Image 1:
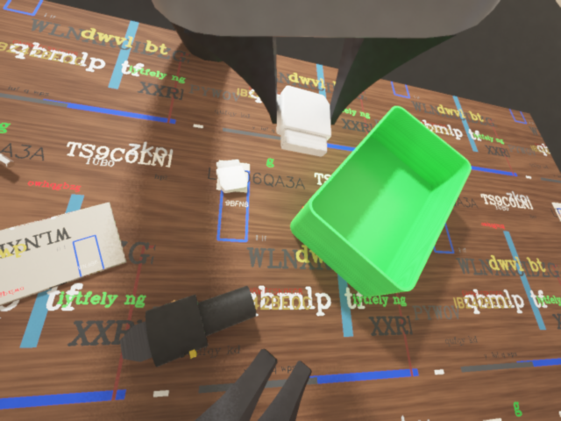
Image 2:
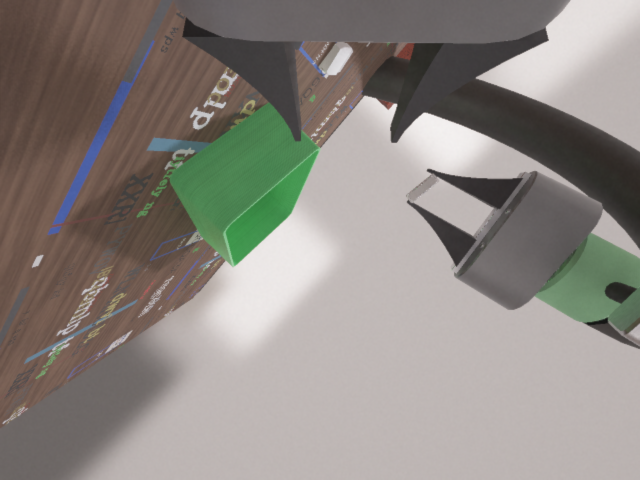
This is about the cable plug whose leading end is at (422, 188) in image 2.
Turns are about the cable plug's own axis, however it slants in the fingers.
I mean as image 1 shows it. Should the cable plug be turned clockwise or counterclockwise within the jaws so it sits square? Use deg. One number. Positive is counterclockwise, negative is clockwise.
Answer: +19

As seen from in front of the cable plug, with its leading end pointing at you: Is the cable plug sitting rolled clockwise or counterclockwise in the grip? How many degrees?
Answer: clockwise, 19°
